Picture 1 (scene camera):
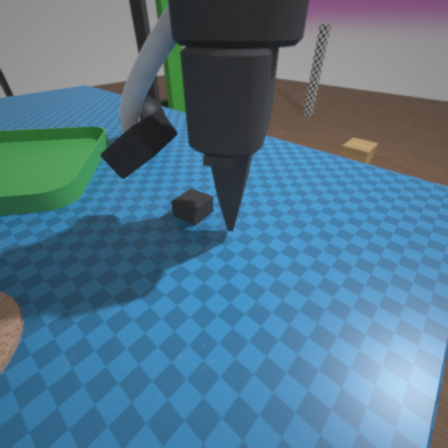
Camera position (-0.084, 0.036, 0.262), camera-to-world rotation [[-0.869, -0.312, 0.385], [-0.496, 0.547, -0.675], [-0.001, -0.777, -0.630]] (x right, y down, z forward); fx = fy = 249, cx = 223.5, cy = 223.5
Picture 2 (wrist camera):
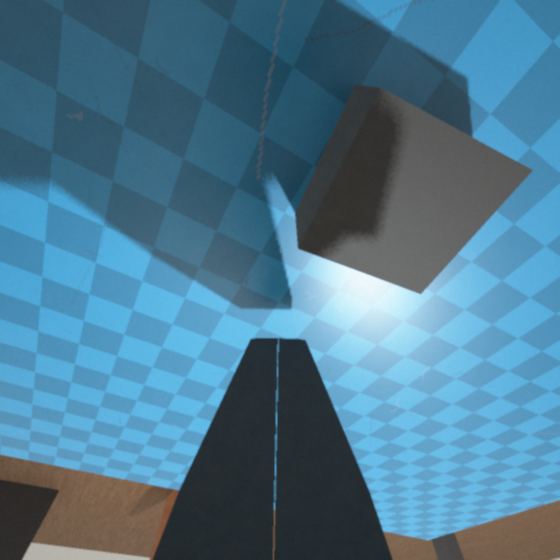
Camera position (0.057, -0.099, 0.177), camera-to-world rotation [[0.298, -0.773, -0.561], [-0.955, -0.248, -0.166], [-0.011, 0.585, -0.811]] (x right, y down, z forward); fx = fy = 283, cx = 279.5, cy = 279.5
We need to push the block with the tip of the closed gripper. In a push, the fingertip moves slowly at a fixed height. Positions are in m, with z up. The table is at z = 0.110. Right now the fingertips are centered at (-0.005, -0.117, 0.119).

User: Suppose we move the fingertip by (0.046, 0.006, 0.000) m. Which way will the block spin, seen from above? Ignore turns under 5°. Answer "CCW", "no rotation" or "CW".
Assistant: CW

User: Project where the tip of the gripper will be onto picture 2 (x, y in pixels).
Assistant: (317, 188)

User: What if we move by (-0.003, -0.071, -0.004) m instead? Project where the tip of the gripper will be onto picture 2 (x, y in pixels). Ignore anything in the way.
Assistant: (464, 380)

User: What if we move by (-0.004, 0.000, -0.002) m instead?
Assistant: (273, 345)
